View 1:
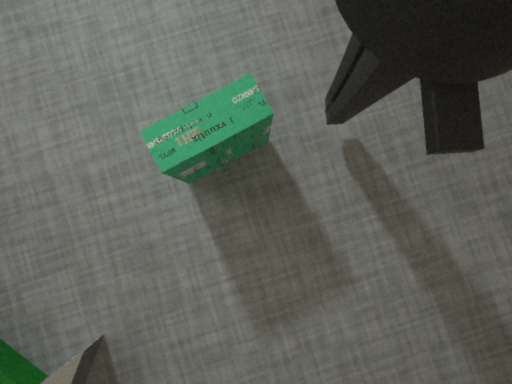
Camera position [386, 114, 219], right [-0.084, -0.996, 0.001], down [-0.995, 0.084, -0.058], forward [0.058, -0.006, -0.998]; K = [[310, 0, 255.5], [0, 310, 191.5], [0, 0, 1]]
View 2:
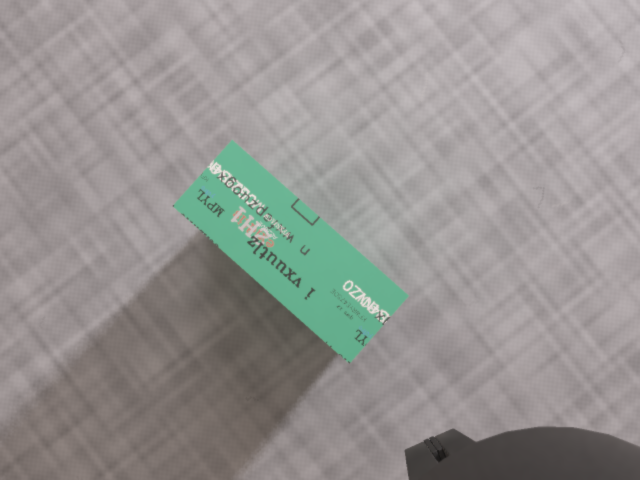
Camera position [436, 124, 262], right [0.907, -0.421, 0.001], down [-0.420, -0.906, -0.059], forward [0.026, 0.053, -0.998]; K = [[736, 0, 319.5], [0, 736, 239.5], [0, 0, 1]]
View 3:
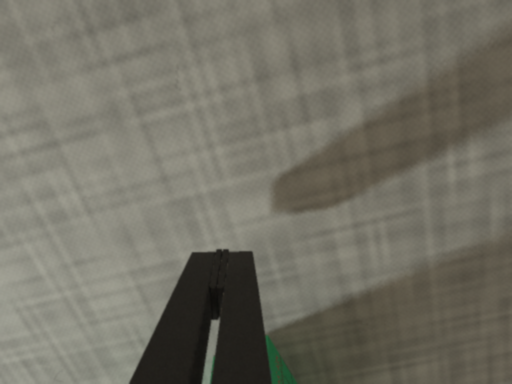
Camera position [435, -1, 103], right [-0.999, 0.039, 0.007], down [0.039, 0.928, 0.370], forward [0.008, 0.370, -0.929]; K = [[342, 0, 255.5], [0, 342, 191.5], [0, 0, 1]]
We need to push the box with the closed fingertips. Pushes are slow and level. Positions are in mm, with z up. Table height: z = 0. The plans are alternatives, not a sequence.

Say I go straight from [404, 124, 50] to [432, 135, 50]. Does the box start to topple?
Yes.

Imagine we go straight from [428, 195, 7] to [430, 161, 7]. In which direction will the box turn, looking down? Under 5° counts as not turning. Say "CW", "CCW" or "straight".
straight

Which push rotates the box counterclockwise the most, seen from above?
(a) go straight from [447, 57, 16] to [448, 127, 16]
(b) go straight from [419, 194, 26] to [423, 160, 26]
(a)
